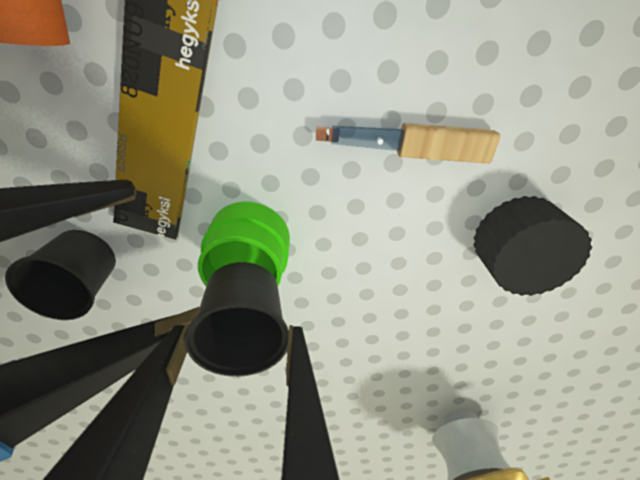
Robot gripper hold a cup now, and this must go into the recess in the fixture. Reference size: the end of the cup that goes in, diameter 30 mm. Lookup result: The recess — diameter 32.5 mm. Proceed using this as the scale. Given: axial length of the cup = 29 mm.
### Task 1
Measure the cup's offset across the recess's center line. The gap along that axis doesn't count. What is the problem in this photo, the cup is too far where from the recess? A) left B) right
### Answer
B
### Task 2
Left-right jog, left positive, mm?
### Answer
3.3 mm
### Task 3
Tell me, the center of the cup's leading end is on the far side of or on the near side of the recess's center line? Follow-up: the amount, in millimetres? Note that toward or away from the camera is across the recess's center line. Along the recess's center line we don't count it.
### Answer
3.8 mm to the far side
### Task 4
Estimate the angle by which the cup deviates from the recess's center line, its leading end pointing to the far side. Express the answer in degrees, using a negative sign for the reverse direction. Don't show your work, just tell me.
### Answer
2
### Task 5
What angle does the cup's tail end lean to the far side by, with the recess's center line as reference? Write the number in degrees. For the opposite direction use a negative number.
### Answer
-2
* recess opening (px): (239, 272)
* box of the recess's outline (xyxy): [202, 241, 277, 300]
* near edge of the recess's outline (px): (247, 242)
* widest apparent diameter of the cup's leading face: 72 px
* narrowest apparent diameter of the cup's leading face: 54 px
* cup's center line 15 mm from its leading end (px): (240, 315)
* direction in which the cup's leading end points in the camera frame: [-0.12, -0.52, 0.84]
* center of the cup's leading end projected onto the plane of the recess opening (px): (245, 280)
